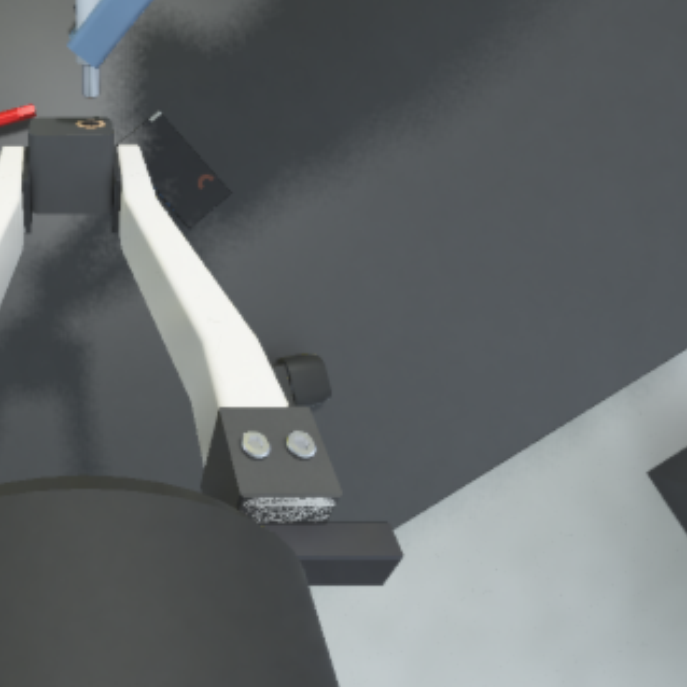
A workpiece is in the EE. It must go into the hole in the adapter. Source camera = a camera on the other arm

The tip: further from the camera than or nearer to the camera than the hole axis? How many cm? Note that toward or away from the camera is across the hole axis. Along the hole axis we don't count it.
Hard to tell from this view: somewhere between 0.60 cm nearer and 0.50 cm further. I'd look again from closer, or from another side.
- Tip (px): (90, 97)
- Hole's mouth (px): (90, 123)
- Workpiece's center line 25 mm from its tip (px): (91, 14)
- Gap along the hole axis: 0.87 cm
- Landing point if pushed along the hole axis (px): (90, 124)
